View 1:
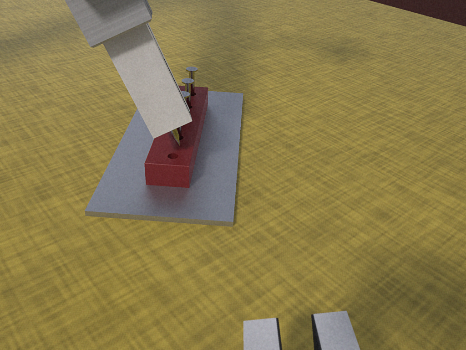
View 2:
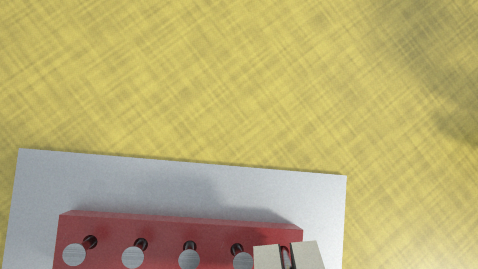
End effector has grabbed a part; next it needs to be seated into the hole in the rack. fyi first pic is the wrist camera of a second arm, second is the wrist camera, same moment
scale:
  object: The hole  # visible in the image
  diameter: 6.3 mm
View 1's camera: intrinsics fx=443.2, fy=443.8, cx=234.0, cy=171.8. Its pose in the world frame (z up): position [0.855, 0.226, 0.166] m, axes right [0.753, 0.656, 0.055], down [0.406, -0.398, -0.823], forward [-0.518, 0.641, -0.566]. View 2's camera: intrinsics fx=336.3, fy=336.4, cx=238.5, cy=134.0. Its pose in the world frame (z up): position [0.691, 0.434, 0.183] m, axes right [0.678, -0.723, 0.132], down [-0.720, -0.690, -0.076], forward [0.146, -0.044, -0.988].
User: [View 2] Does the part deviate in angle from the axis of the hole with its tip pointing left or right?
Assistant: right

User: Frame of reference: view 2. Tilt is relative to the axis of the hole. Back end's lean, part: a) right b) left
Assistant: b

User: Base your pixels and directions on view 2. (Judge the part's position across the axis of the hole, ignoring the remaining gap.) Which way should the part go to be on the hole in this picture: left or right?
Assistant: right

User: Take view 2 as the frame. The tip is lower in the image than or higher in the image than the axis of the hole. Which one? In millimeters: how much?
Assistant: higher, 4 mm

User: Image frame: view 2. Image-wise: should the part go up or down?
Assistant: Down

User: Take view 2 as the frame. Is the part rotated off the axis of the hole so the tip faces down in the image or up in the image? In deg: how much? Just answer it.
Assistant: up, 18.3°

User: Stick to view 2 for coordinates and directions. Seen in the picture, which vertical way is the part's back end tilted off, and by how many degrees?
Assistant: Down, 18.3°
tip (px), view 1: (179, 145)
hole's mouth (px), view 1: (172, 156)
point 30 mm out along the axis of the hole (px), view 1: (171, 110)
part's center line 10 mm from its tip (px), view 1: (173, 130)
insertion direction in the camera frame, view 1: [-0.05, 0.82, 0.57]
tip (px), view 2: (283, 247)
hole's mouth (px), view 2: (282, 252)
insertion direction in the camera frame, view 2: [-0.13, 0.08, 0.99]
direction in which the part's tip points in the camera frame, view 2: [0.03, -0.24, 0.97]
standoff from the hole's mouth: 7 mm
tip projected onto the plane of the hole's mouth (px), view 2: (279, 244)
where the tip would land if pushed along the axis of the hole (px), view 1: (179, 155)
